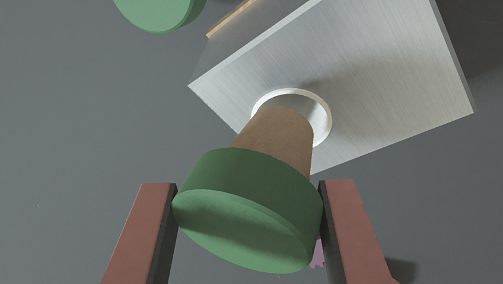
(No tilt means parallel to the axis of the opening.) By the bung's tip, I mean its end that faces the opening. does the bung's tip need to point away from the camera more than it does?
yes

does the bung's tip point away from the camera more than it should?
no

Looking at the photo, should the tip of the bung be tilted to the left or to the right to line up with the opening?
To the left.

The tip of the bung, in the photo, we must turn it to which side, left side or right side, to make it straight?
left

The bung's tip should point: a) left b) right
a

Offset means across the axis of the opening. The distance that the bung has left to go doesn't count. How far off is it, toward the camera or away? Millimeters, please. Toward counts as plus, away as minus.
+8.6 mm

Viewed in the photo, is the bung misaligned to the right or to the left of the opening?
Left

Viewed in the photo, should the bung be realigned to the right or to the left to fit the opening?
Right

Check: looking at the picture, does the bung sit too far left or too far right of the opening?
Too far left
